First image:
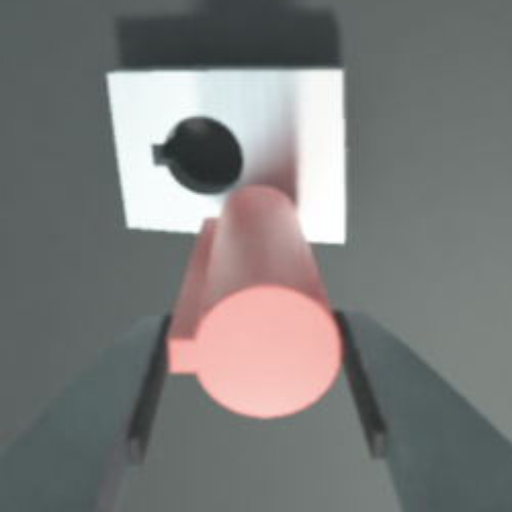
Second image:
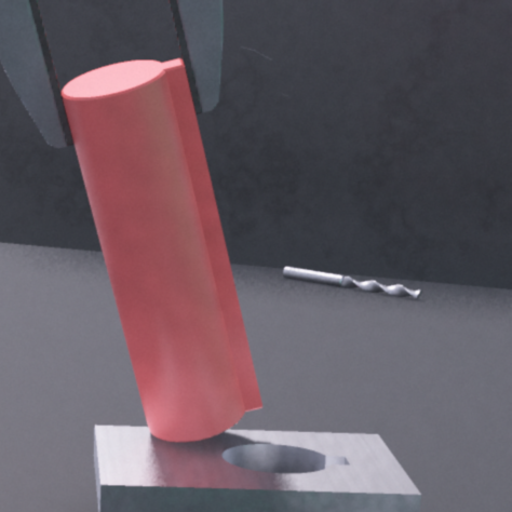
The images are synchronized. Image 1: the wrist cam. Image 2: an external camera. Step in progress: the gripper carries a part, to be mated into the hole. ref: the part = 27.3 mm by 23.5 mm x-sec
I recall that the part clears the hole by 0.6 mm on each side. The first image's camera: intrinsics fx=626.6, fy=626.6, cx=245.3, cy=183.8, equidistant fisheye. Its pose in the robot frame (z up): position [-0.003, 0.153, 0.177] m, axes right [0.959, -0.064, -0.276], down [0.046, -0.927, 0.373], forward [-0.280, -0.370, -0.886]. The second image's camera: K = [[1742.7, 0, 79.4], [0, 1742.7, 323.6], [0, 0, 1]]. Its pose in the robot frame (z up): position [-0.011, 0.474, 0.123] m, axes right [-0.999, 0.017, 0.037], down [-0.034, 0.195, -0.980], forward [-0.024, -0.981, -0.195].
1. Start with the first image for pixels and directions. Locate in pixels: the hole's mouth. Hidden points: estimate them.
(202, 156)

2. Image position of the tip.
(258, 225)

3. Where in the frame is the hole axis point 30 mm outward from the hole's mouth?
(161, 197)

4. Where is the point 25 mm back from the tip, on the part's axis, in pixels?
(259, 249)

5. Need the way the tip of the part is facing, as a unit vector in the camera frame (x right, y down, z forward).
[0.00, -0.17, 0.98]

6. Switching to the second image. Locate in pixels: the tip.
(197, 418)

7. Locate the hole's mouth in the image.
(276, 458)

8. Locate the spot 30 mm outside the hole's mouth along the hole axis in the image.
(284, 328)

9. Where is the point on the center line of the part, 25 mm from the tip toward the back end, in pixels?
(174, 323)

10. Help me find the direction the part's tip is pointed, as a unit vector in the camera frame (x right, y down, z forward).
[0.24, 0.89, 0.39]

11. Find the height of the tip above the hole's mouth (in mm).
4.0

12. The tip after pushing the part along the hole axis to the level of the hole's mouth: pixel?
(196, 434)

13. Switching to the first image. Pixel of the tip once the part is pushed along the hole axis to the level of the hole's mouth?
(261, 219)

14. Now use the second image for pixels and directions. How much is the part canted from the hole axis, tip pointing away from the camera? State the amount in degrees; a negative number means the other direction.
14

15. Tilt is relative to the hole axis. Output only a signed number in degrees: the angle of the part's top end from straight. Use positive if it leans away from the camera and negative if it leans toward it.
-14

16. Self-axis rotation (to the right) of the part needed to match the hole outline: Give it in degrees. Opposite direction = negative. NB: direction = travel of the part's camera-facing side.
0

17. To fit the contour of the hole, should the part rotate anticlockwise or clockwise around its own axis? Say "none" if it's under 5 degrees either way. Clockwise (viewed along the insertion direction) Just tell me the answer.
none

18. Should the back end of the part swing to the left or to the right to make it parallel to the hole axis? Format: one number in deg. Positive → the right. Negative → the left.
15

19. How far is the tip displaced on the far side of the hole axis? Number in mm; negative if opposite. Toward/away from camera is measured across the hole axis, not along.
16.7

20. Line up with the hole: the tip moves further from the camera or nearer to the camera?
Nearer

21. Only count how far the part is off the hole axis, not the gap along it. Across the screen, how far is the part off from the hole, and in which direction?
18.7 mm to the left

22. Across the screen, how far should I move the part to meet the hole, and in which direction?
18.7 mm to the right

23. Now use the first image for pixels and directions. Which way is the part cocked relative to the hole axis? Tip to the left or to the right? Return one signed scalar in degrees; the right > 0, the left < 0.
-15

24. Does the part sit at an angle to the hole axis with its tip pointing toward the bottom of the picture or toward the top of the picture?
Down

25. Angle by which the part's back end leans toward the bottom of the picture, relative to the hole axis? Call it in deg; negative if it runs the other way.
-13
